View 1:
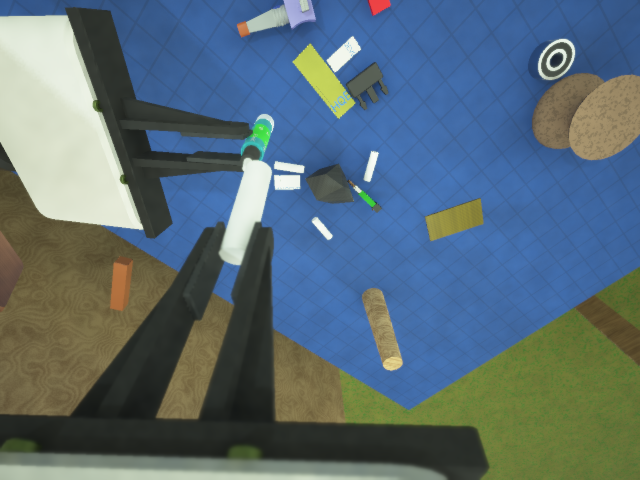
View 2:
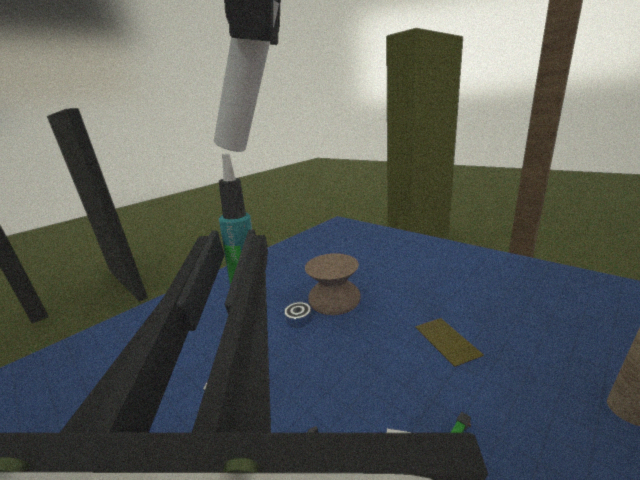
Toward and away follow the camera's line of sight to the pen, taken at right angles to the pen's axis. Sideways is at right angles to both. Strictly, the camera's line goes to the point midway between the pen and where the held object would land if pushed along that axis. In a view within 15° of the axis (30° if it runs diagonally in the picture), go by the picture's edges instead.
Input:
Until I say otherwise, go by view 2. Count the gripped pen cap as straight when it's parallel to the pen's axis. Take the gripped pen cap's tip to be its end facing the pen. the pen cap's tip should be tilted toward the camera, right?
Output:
yes
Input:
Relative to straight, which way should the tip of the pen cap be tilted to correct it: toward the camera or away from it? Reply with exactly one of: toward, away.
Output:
toward
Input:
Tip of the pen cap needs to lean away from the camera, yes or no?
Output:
No
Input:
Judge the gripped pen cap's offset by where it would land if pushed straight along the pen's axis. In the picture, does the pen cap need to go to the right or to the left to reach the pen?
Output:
It needs to go to the left.
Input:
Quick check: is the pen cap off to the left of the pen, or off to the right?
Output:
It's off to the right.
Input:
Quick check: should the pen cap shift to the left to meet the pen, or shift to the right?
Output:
It should shift to the left.
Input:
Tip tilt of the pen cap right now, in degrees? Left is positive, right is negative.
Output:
+18°
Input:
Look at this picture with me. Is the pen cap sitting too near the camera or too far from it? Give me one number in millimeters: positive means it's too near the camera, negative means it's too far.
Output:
-5 mm
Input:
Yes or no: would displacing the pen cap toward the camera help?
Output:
Yes
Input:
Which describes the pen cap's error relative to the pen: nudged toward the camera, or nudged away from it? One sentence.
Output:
It's nudged away from the camera.
